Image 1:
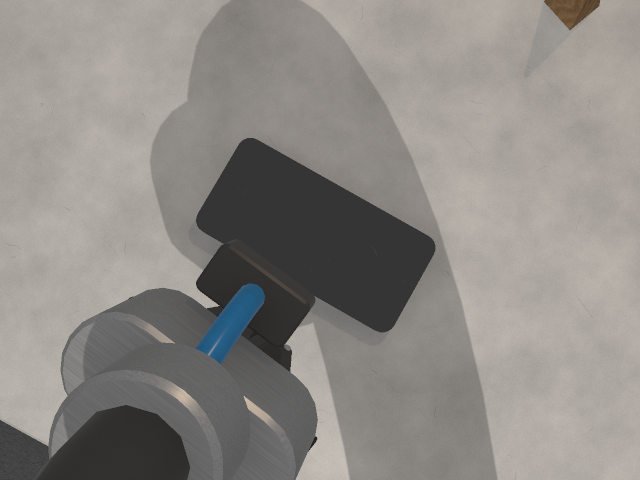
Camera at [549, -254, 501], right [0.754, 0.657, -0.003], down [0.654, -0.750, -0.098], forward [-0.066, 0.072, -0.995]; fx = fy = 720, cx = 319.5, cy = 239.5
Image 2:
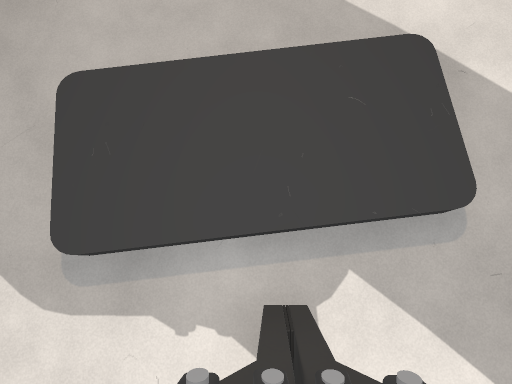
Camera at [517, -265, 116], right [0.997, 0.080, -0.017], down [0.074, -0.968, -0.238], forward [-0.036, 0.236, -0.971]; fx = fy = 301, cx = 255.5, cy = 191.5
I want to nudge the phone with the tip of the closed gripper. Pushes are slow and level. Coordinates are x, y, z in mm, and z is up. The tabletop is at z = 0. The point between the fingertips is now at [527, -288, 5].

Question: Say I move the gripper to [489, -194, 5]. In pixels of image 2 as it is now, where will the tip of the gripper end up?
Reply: [207, 85]

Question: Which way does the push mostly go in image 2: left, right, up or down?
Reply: up

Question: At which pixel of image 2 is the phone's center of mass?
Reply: [255, 139]

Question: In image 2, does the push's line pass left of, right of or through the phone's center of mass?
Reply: Left of it

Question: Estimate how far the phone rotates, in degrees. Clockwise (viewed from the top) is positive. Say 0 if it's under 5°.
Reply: 29
